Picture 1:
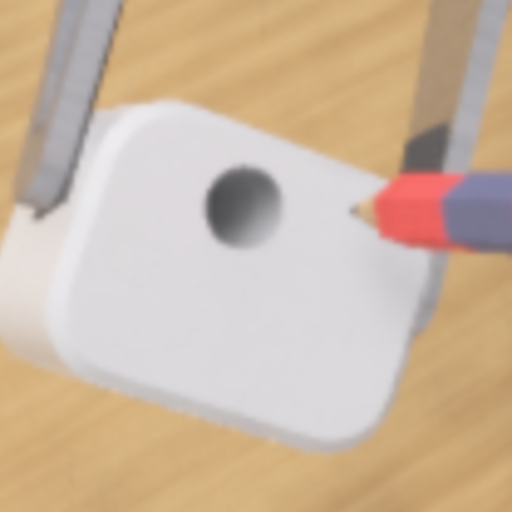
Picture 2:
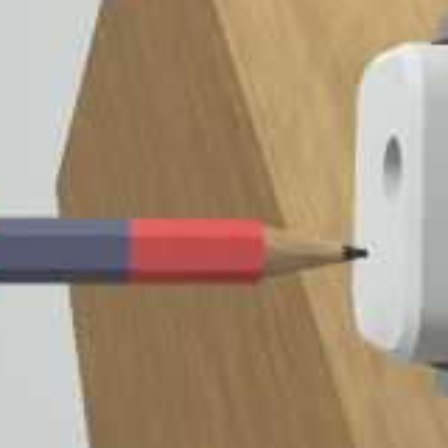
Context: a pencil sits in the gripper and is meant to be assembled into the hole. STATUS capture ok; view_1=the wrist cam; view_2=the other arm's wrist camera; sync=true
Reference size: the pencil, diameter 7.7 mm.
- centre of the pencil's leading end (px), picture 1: [353, 210]
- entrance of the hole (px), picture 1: [244, 207]
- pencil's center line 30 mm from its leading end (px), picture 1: [477, 213]
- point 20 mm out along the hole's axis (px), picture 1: [314, 209]
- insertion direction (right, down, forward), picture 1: [-0.47, 0.07, 0.88]
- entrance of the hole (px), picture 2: [392, 170]
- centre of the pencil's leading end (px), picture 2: [367, 253]
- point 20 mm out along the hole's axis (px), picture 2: [237, 166]
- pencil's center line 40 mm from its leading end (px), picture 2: [33, 250]
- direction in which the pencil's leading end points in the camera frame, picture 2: [0.97, 0.04, 0.24]
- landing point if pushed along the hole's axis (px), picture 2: [397, 253]
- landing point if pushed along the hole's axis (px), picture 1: [339, 210]
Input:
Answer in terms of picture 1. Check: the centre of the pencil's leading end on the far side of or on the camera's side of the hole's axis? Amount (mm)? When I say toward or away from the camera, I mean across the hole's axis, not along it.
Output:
far side, 11.0 mm
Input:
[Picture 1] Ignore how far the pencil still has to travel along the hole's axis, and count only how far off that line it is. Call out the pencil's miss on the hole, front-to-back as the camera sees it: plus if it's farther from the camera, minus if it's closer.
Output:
+11.0 mm
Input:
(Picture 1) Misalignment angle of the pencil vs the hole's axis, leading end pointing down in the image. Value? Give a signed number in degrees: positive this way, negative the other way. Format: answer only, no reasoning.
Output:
0
